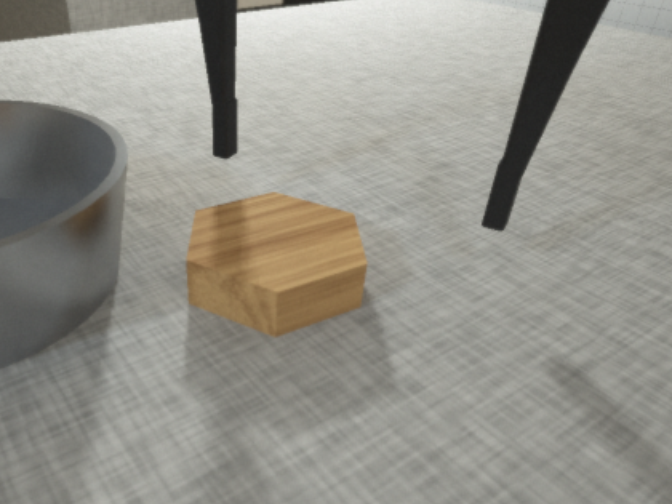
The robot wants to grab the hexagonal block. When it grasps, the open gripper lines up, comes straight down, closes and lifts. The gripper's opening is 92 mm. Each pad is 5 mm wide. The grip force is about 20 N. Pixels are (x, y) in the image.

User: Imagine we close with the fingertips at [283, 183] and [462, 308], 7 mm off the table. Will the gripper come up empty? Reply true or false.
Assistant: true
